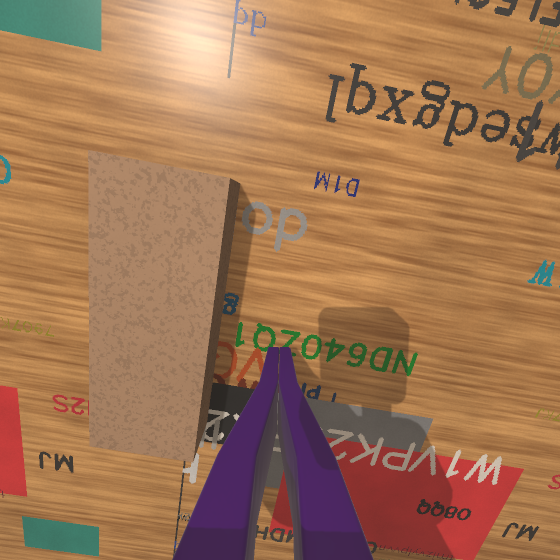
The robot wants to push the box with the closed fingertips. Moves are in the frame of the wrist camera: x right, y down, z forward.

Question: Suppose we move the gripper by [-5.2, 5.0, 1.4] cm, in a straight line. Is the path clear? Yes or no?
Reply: No
